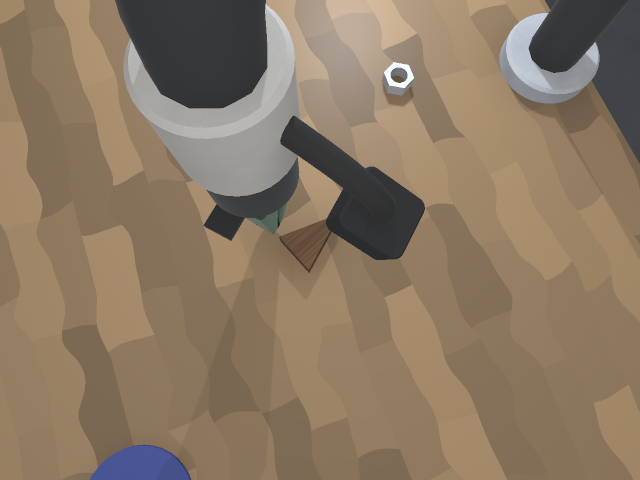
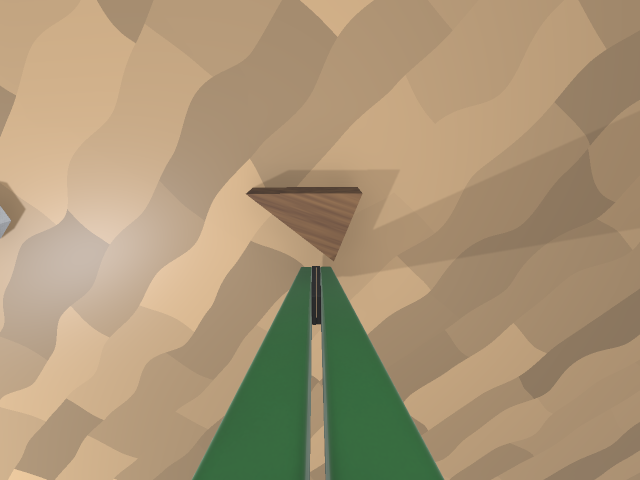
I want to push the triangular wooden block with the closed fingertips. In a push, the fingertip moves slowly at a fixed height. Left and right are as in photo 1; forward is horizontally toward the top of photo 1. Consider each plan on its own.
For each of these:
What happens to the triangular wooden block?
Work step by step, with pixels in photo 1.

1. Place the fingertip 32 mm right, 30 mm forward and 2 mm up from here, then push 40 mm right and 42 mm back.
Center of mass: [309, 242]
Path: [307, 189] to [352, 234]
Looking along the push, its line passes 31 mm left of the center of mass.
Pushing on the left turns it clockwise.
Answer: It slides, and turns clockwise by about 40° (seen from above).

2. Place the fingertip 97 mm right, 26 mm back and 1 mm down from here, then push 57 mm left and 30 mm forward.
Center of mass: [309, 242]
Path: [379, 250] to [315, 217]
Looking along the push, its line passes 22 mm right of the center of mass.
Pushing on the right turns it counterclockwise.
Answer: It slides, and turns counterclockwise by about 50° (seen from above).

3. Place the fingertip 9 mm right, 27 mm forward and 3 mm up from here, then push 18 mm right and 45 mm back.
Center of mass: [309, 242]
Path: [281, 192] to [300, 240]
Looking along the push, its line passes 7 mm right of the center of mass.
Pushing on the right turns it counterclockwise.
Answer: It slides, and turns counterclockwise by about 40° (seen from above).
